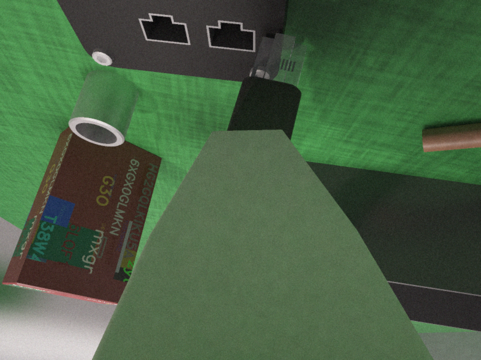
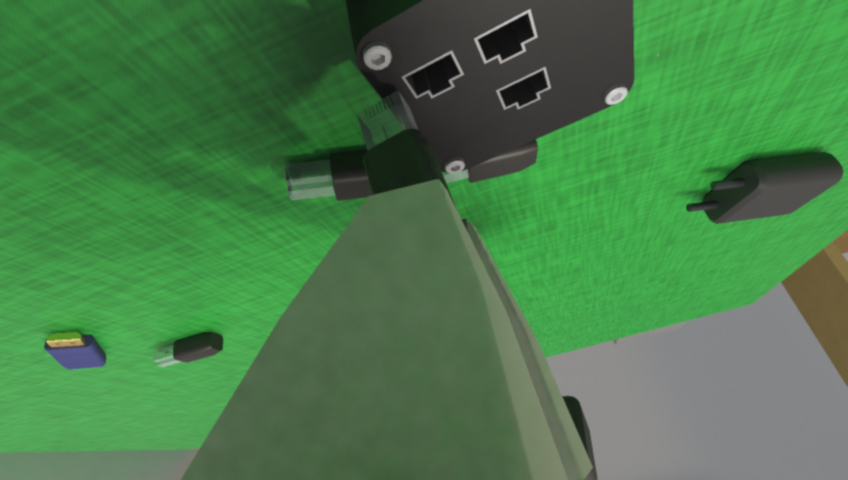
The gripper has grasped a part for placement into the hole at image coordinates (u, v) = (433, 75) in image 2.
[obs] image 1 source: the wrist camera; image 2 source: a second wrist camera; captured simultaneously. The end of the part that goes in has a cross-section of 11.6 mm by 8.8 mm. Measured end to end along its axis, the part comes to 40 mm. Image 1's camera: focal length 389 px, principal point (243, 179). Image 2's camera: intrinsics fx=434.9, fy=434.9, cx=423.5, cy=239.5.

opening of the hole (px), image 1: (231, 39)
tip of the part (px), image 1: (283, 49)
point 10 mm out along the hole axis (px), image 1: (225, 68)
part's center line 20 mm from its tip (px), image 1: (266, 111)
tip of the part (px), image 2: (383, 110)
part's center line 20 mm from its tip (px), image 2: (403, 170)
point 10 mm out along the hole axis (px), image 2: (441, 105)
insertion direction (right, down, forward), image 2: [-0.19, -0.86, 0.47]
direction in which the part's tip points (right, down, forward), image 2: [-0.28, -0.82, 0.50]
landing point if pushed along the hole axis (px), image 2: (382, 104)
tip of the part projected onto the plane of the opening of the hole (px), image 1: (284, 43)

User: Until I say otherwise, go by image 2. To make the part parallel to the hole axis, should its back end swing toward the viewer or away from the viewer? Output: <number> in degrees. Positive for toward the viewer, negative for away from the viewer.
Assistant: -2

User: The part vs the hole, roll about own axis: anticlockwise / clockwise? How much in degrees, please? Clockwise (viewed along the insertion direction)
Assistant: clockwise, 2°

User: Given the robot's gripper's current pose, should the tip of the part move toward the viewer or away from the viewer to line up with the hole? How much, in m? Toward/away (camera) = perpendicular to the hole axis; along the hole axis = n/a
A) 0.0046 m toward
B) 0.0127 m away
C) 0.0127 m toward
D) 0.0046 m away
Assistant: A
